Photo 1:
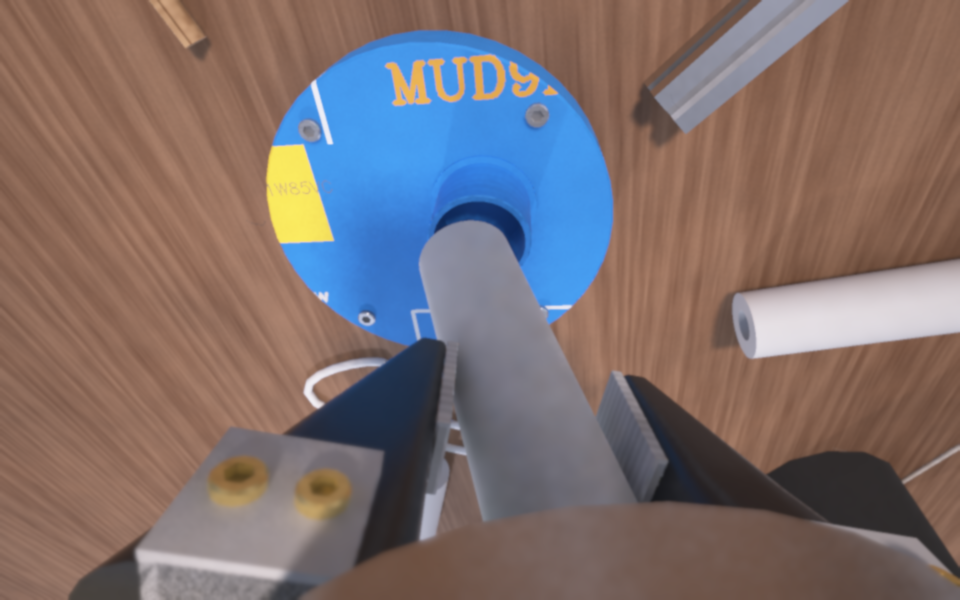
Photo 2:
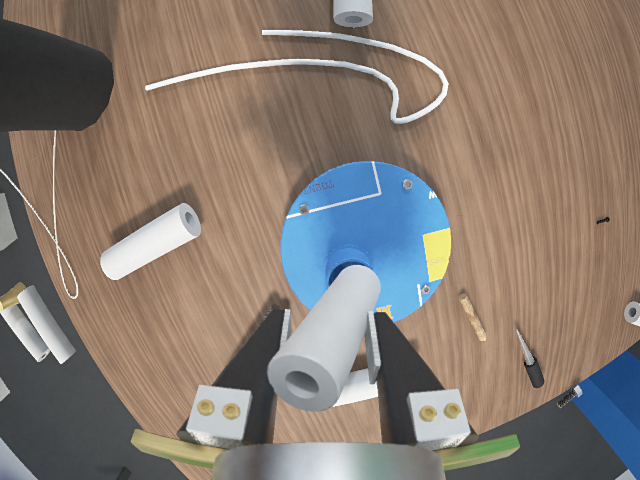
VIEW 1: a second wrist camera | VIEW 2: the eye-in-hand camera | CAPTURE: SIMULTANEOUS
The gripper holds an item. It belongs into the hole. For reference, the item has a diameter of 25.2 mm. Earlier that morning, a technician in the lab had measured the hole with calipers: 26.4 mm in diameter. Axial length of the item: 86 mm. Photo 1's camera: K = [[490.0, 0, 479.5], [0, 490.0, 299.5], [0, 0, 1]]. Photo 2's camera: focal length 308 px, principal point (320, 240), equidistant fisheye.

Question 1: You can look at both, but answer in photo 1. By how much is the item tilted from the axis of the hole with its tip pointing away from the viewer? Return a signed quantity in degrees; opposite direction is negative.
-1

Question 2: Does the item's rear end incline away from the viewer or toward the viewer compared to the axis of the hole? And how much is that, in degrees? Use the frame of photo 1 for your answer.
1° away

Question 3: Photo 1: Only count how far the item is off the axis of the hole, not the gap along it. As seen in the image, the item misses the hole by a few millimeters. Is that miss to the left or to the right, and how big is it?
To the left, 3.3 mm

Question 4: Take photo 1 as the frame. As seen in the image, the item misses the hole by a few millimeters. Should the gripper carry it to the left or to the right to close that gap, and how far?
To the right, 3.3 mm

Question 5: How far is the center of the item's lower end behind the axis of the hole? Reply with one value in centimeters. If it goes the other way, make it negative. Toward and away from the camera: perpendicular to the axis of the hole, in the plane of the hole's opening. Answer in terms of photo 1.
0.09

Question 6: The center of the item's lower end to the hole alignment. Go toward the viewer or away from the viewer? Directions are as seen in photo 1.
Toward

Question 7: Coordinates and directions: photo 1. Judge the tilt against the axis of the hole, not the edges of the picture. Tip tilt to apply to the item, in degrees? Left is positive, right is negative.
-18°

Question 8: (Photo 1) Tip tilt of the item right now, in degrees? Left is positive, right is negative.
+18°
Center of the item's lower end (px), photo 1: (465, 260)
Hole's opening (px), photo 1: (479, 243)
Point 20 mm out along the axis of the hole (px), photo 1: (474, 285)
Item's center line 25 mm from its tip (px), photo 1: (488, 323)
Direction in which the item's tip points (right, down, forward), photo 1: [-0.24, -0.65, 0.72]
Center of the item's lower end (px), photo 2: (358, 286)
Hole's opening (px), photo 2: (351, 282)
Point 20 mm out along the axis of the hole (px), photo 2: (354, 297)
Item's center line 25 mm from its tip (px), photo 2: (347, 305)
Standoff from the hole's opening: 0.81 cm
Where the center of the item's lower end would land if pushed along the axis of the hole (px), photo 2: (356, 280)
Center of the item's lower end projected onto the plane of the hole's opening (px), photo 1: (467, 244)
